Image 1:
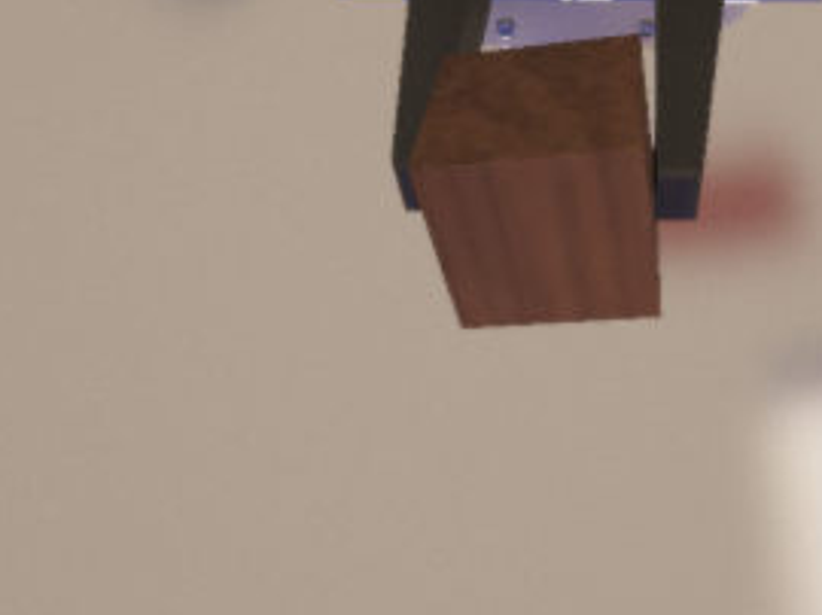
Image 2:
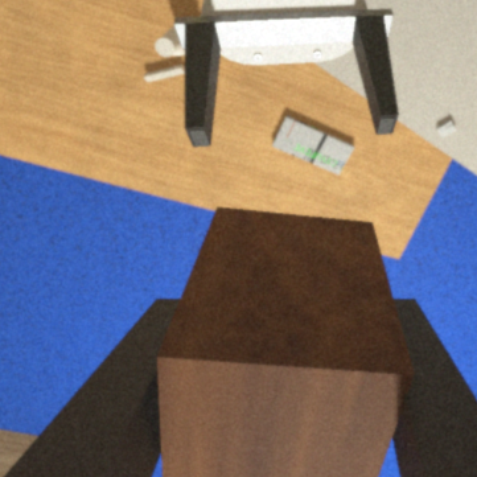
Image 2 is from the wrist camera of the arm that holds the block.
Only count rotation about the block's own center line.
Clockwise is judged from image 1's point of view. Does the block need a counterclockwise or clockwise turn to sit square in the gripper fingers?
clockwise
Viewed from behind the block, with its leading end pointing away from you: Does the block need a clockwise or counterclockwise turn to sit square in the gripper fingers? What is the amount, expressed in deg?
counterclockwise, 8 deg
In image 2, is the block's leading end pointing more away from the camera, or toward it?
away
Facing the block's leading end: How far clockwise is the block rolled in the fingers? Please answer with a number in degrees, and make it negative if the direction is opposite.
-8
